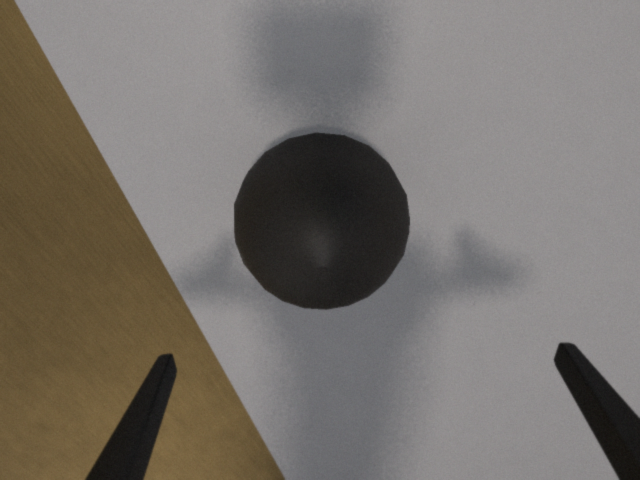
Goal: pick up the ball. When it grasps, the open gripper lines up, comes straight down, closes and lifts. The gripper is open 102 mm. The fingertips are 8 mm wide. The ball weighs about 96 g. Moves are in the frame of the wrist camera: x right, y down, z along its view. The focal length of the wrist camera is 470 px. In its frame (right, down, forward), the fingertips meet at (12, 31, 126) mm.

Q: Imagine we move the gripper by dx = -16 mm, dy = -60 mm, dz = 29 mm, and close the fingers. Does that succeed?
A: No

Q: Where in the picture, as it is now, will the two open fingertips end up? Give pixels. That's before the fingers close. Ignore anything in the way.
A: (152, 156) and (462, 146)

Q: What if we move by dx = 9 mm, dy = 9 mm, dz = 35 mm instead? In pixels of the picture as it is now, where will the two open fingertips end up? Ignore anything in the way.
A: (233, 362) and (532, 353)
